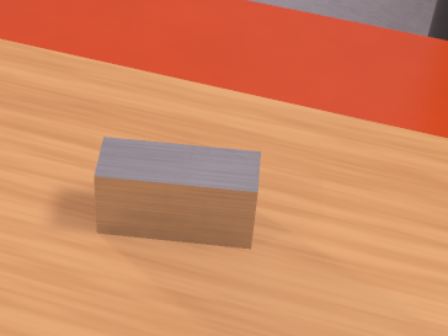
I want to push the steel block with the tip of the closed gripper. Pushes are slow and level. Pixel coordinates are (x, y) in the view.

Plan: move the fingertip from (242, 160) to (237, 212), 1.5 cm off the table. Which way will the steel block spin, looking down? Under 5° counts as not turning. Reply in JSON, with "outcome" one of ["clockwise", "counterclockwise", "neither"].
{"outcome": "clockwise"}
